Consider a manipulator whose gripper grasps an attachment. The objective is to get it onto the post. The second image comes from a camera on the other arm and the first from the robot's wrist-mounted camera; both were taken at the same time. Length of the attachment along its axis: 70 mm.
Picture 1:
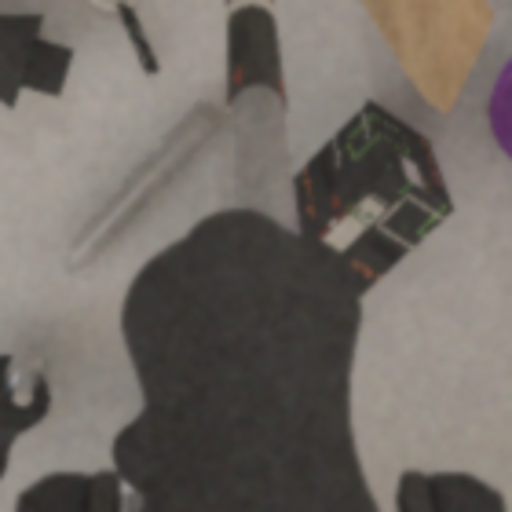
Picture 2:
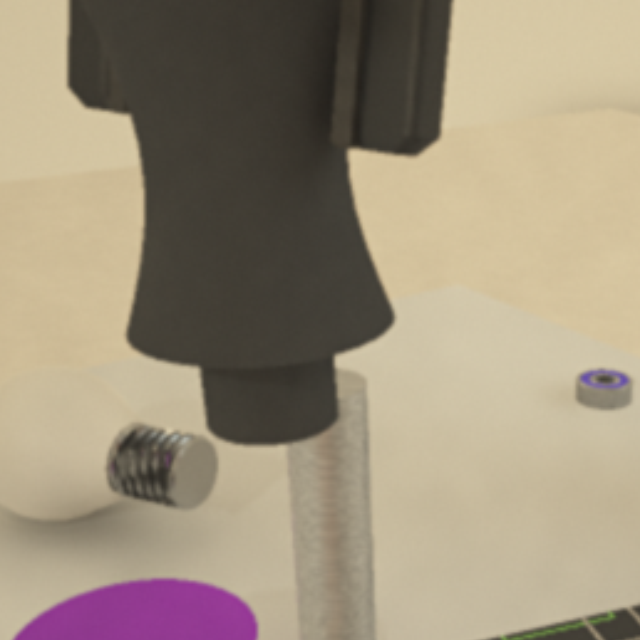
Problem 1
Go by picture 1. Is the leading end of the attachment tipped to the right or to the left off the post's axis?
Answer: left
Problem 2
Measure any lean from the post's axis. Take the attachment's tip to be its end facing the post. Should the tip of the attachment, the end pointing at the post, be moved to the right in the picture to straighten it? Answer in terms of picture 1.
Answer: Yes
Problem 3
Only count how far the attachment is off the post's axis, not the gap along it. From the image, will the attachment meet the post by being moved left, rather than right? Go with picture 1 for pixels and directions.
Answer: No
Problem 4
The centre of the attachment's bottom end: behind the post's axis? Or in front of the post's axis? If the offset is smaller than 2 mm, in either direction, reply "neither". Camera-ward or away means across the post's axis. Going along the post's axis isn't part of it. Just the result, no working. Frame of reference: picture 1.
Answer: in front
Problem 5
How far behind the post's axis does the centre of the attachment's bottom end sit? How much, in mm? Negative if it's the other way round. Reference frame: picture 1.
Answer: -16
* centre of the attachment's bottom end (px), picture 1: (236, 252)
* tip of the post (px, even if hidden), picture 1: (273, 330)
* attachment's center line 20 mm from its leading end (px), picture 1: (246, 375)
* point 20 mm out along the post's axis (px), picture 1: (282, 458)
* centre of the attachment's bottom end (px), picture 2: (273, 420)
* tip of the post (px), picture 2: (324, 383)
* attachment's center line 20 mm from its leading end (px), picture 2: (256, 251)
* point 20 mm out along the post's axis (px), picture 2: (316, 231)
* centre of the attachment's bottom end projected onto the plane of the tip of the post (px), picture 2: (275, 436)
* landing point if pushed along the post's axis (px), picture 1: (236, 241)
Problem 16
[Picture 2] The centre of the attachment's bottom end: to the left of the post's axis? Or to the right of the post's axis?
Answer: left
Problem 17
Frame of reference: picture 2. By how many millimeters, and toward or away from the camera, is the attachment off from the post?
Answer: 15 mm toward the camera.
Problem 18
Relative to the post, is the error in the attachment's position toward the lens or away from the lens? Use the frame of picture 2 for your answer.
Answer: Toward the lens
